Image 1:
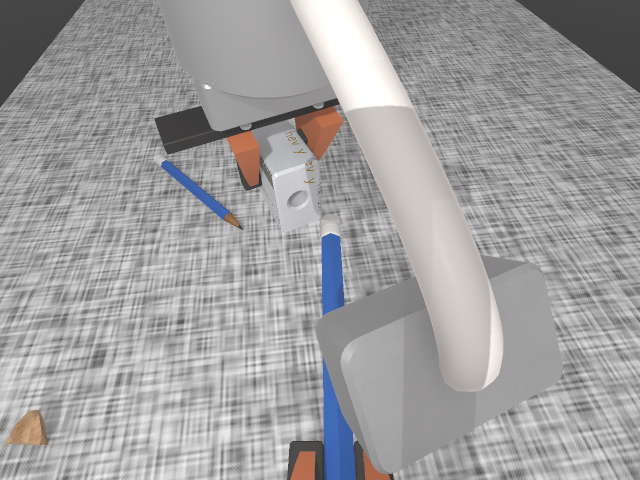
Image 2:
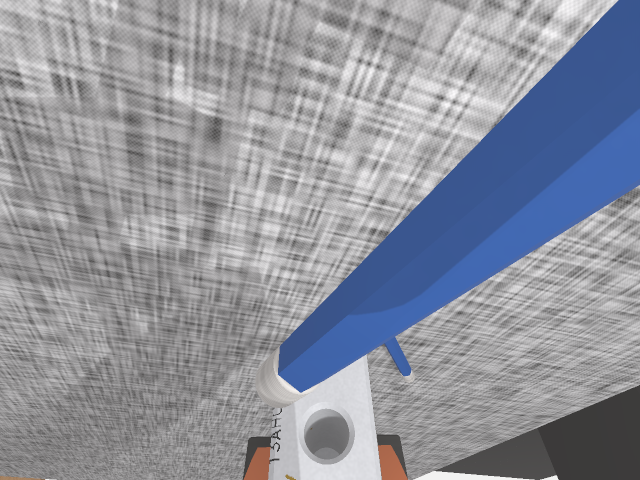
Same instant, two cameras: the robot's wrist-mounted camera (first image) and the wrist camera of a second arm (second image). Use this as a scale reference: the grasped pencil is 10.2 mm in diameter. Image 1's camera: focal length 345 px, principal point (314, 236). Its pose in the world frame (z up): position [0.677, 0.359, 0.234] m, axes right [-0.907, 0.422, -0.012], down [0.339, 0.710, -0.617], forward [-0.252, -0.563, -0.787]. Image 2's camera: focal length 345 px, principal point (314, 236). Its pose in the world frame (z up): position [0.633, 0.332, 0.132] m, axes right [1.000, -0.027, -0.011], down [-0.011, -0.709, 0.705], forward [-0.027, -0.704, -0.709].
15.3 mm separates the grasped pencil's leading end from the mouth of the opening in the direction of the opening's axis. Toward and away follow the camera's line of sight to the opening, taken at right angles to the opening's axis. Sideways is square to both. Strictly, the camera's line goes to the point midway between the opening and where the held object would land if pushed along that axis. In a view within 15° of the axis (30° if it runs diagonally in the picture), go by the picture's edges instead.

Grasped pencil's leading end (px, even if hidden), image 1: (330, 220)
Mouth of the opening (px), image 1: (298, 200)
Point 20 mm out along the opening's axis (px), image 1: (315, 227)
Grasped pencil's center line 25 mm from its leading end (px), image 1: (331, 258)
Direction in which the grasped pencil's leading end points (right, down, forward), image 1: [0.01, -0.71, 0.70]
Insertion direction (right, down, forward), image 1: [-0.42, -0.70, 0.58]
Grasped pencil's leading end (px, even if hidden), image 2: (277, 382)
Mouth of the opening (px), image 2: (326, 431)
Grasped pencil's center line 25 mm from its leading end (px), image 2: (327, 342)
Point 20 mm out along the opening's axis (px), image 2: (326, 401)
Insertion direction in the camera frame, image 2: [0.03, 0.70, 0.72]
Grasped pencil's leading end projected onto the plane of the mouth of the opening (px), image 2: (283, 407)
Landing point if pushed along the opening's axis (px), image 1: (317, 201)

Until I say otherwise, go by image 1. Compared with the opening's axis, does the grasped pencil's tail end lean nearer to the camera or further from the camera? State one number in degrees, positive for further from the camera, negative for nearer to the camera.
-15

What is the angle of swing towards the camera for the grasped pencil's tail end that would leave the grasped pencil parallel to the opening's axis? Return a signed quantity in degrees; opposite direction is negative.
-15

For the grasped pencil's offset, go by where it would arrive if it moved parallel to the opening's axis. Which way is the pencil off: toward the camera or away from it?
Away from the camera, 9 mm.

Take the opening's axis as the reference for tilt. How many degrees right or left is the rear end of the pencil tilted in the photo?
21° left.

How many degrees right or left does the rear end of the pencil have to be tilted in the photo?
21° right.

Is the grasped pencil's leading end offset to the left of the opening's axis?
No

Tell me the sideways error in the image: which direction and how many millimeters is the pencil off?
Right, 8 mm

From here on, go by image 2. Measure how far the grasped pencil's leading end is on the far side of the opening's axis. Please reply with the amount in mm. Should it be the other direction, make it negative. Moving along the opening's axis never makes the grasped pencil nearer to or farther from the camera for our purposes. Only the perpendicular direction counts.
+7

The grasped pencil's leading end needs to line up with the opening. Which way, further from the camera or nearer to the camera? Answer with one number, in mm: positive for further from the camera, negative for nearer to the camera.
-7

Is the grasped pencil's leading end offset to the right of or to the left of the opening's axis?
Left

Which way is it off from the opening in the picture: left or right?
Left
